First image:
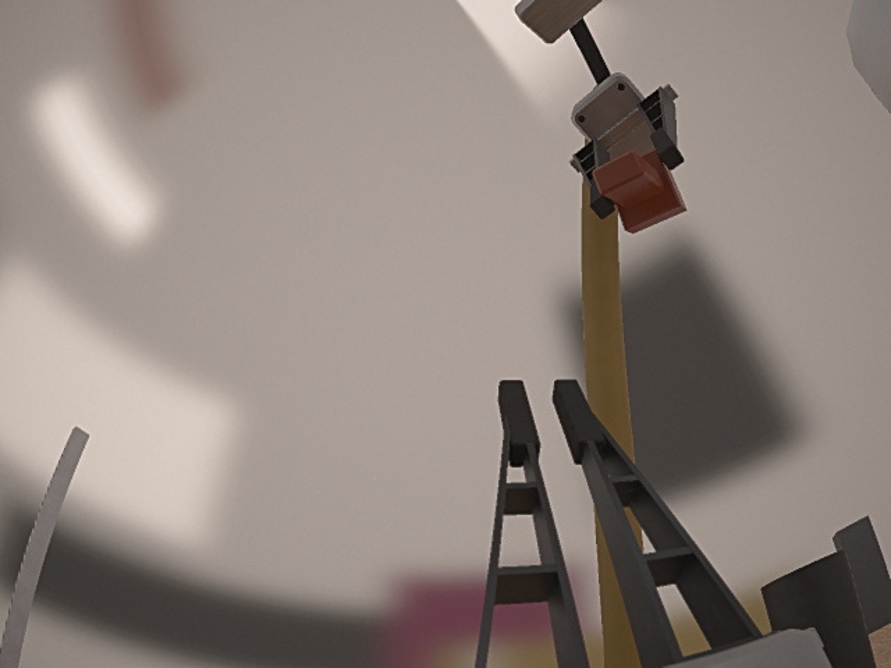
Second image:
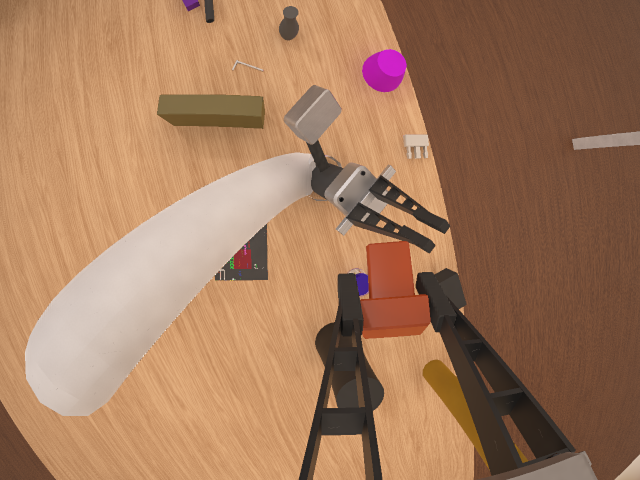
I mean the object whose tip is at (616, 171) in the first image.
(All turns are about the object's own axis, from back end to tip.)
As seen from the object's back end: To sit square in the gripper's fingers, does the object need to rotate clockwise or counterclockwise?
Clockwise
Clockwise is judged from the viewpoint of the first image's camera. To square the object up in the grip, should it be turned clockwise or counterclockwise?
Counterclockwise
